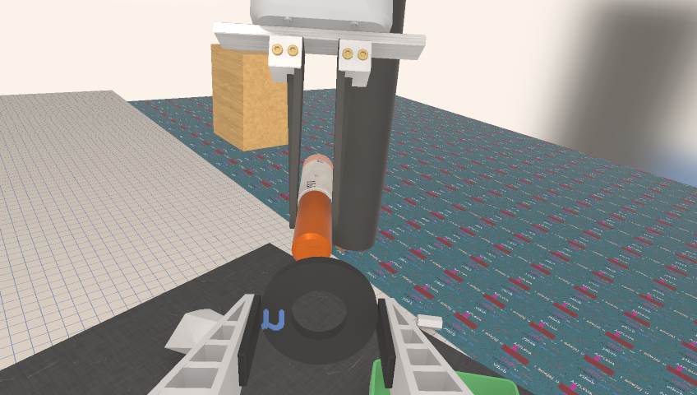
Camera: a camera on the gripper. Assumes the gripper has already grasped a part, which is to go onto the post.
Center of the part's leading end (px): [319, 308]
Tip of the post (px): [311, 252]
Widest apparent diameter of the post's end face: 32 px
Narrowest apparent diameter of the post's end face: 27 px
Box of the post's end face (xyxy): [295, 239, 327, 265]
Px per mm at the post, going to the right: 2.2
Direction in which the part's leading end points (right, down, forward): [-0.04, -0.32, 0.95]
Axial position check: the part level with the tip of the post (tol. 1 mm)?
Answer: No
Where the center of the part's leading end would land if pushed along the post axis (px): [322, 243]
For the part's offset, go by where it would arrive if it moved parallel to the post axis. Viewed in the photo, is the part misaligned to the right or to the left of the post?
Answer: Right
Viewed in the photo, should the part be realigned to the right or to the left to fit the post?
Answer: Left
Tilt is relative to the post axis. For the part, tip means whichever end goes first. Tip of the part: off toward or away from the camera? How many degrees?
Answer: Away, 7°
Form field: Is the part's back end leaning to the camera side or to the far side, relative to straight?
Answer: The back end leans 7° to the camera side.
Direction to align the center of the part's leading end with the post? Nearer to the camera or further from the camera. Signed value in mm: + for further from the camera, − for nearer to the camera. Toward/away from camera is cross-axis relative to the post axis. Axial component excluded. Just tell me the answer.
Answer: 5.2
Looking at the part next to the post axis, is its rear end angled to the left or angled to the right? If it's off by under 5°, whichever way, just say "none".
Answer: none
